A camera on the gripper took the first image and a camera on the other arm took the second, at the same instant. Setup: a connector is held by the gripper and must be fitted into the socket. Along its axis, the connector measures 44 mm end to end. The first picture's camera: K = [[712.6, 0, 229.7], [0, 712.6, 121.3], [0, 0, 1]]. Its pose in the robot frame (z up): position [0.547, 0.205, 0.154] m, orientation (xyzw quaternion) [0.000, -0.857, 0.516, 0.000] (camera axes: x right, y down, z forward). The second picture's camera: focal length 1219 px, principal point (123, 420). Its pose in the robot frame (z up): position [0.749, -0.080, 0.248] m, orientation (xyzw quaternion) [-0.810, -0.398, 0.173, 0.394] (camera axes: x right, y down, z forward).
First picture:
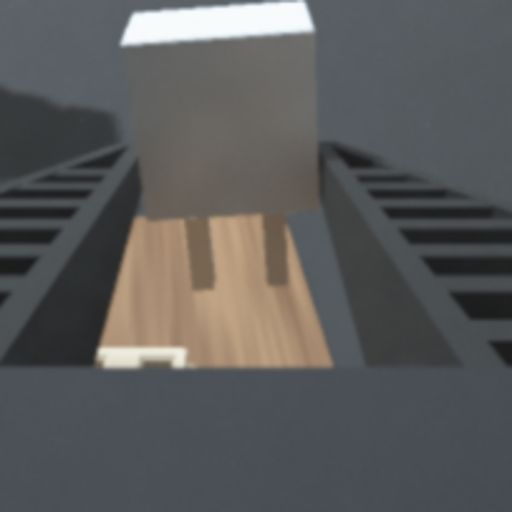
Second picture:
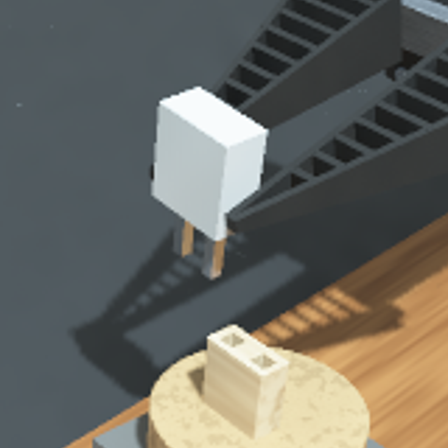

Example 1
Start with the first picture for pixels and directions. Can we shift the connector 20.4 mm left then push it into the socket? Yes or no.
No. Swing the connector's upper end 4.2° right and 2.9° to the near side, pivoting on its tip. Then make that move, and push it straight in.

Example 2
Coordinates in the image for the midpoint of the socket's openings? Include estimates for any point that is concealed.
(121, 368)

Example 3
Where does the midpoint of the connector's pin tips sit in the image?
(240, 281)

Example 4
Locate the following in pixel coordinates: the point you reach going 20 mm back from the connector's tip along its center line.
(231, 174)

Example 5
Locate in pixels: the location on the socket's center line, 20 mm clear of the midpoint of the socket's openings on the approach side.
(112, 277)

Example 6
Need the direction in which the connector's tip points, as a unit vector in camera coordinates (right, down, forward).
[0.08, 0.90, 0.43]

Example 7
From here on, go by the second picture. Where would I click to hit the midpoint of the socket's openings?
(248, 348)

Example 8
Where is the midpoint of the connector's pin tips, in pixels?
(196, 262)

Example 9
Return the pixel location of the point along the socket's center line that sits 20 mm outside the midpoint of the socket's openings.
(255, 285)

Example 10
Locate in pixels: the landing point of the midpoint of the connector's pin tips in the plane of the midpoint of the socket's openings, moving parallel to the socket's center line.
(192, 316)

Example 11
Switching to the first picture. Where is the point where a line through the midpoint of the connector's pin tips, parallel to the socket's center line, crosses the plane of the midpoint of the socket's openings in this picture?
(239, 359)
